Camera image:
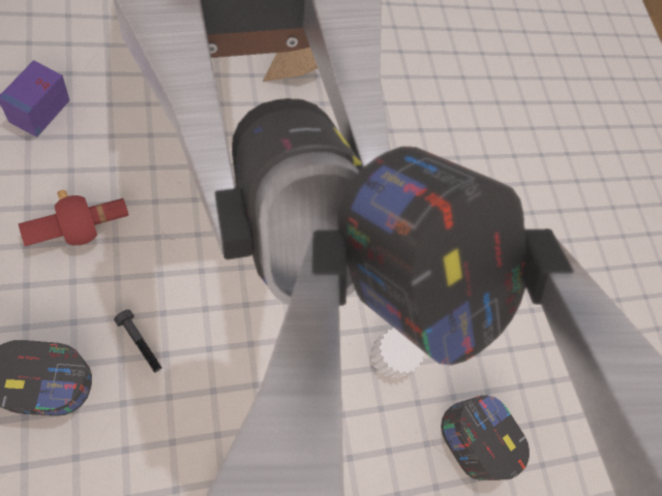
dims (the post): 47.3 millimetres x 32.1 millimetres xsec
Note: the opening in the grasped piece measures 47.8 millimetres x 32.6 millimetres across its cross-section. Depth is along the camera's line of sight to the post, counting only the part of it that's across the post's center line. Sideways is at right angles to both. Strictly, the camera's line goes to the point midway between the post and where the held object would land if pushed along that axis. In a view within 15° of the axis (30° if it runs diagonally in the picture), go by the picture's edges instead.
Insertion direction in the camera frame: [-0.26, -0.53, 0.81]
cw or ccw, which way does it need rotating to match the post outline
cw
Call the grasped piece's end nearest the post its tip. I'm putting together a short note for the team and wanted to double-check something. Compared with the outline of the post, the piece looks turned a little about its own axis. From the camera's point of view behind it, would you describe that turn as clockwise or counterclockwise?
Counterclockwise
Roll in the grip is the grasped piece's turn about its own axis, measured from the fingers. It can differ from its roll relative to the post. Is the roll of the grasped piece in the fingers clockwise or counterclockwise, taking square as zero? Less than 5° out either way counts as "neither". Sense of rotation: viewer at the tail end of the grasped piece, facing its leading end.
Counterclockwise
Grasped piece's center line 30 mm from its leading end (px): [473, 279]
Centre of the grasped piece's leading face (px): [397, 232]
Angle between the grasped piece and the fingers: 33°
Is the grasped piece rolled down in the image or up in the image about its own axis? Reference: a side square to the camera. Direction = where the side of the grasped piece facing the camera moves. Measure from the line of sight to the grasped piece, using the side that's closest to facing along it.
Up
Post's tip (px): [318, 241]
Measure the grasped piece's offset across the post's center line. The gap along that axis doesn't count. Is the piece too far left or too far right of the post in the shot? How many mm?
Right, 20.6 mm
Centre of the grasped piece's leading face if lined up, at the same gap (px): [323, 251]
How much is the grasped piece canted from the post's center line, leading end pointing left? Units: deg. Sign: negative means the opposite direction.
+18
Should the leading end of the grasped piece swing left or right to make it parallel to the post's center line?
Right
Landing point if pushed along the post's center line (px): [390, 222]
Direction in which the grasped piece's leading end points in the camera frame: [-0.54, -0.39, 0.75]
